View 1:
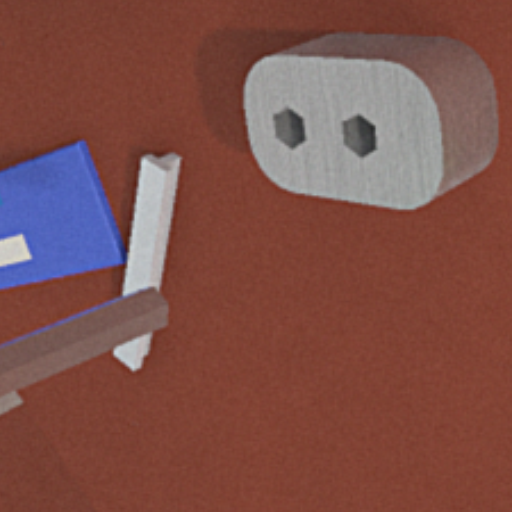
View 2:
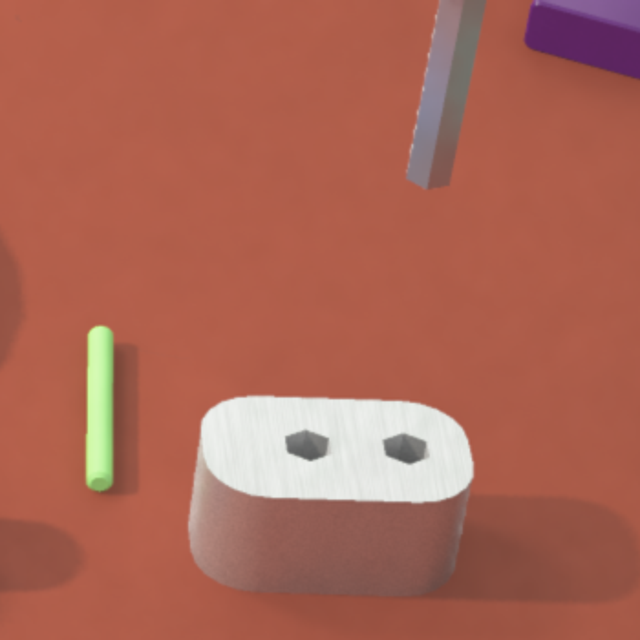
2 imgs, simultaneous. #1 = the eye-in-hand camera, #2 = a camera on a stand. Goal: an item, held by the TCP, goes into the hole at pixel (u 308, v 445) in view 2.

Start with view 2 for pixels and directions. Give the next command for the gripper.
Swing the item's rear end 3.6° away from the camera, pivoting on its leading end. Turn it 11.0° counterclockwise, as seen from its rear end. Shift the item 13 mm left and 26 mm toward the camera. Then guide it straight in.
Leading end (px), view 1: (155, 306)
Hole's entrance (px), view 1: (359, 135)
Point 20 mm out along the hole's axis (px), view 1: (299, 163)
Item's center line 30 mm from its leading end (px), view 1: (34, 356)
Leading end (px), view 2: (428, 176)
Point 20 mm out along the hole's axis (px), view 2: (321, 358)
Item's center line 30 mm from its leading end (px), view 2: (454, 42)
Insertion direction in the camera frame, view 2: [-0.06, 0.77, 0.63]
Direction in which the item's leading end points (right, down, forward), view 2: [-0.07, 0.73, 0.68]
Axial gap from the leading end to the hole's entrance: 45 mm
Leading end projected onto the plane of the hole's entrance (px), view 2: (393, 372)
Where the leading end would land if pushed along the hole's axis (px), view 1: (299, 231)
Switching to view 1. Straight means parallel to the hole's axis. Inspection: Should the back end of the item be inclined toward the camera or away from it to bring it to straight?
The back end should be inclined 1.6° away from the camera.
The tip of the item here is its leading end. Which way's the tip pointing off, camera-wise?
Away from the camera.
